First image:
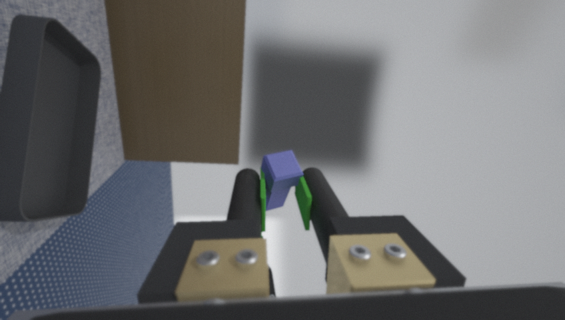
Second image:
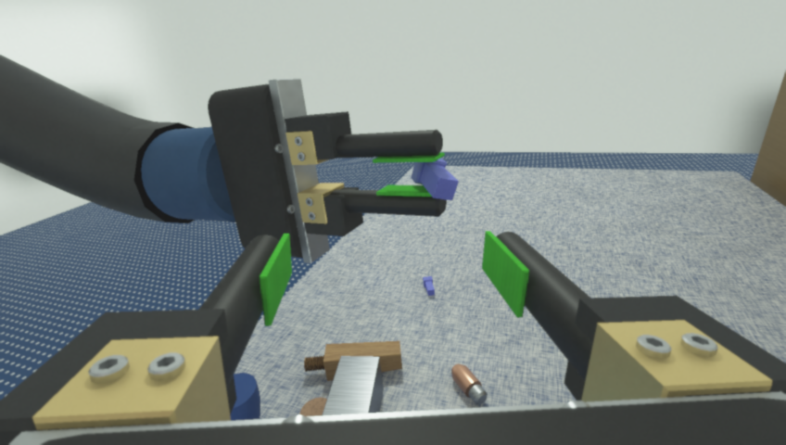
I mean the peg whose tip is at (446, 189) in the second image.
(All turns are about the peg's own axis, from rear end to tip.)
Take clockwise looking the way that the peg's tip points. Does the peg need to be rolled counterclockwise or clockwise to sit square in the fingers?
Clockwise
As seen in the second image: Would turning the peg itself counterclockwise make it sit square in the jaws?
Yes
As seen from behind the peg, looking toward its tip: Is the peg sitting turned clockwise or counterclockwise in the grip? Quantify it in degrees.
Counterclockwise, 18.3°
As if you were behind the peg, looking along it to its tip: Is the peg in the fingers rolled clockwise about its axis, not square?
No
